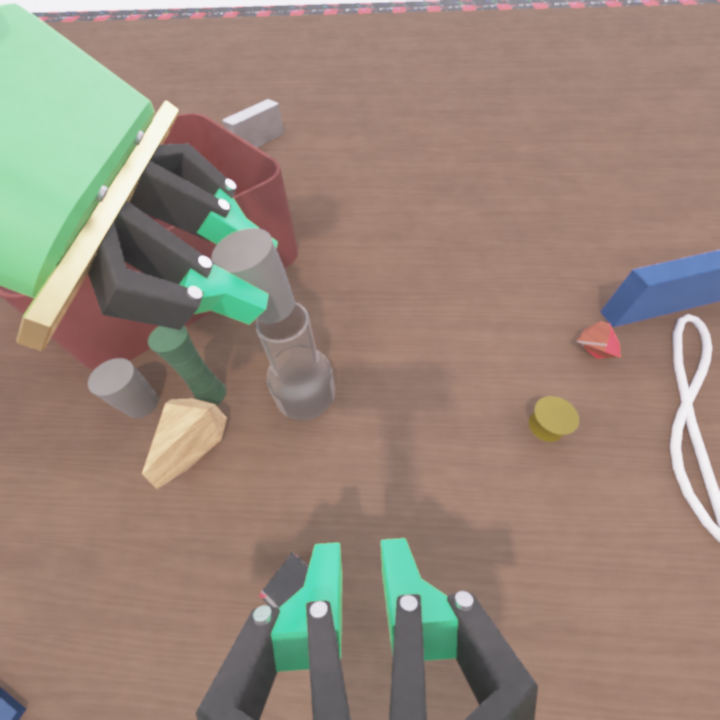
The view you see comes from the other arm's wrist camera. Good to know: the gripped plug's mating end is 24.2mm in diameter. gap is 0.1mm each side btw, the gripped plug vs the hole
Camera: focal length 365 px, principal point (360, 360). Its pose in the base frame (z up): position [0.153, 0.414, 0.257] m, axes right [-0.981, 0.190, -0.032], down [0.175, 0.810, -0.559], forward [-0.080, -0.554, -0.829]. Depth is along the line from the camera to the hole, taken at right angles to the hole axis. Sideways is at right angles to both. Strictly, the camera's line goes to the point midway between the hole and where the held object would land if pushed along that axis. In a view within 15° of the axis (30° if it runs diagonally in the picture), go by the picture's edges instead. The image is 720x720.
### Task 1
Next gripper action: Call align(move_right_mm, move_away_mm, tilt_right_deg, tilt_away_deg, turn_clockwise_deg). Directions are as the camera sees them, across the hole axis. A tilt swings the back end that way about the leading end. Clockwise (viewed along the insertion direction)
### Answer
align(1.4, -2.1, 8, -1, 0)
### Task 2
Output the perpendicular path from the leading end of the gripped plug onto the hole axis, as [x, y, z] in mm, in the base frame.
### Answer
[-1.7, 1.8, 0.0]
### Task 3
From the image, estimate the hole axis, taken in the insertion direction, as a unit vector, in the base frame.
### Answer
[0.00, 0.00, -1.00]
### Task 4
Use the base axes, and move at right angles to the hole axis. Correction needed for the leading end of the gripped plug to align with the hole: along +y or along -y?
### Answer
+y
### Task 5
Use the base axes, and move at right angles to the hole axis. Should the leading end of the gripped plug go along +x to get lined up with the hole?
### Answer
no
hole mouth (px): (281, 320)
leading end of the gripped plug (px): (274, 306)
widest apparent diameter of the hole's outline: 49 px
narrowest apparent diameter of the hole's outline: 36 px
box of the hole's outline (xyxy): [257, 302, 306, 339]
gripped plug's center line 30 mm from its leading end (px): (247, 260)
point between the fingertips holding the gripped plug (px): (263, 281)
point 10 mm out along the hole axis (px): (277, 306)
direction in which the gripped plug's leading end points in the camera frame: [0.17, 0.52, 0.84]
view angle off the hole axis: 42.3 degrees
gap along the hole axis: 9 mm
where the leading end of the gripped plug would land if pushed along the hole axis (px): (278, 318)
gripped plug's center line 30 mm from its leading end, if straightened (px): (258, 257)
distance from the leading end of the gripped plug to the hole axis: 3 mm
